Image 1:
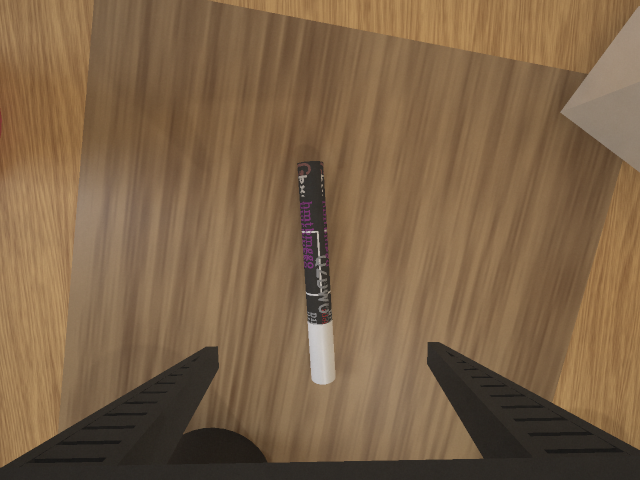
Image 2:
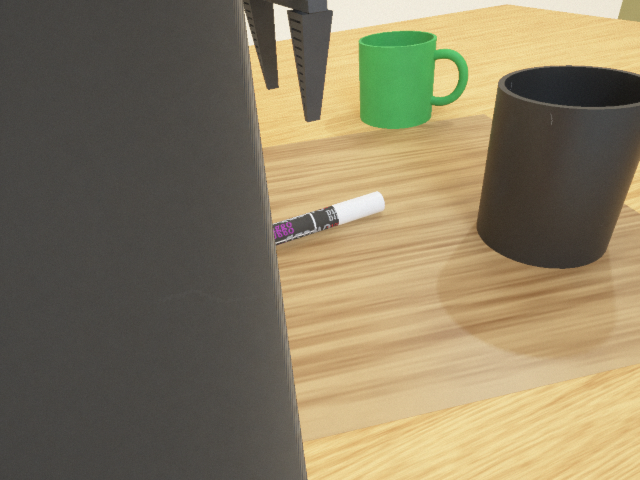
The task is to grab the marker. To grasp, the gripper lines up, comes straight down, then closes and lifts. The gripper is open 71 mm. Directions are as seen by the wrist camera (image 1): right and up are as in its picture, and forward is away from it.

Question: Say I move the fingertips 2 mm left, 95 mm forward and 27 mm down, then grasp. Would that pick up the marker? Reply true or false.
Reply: true
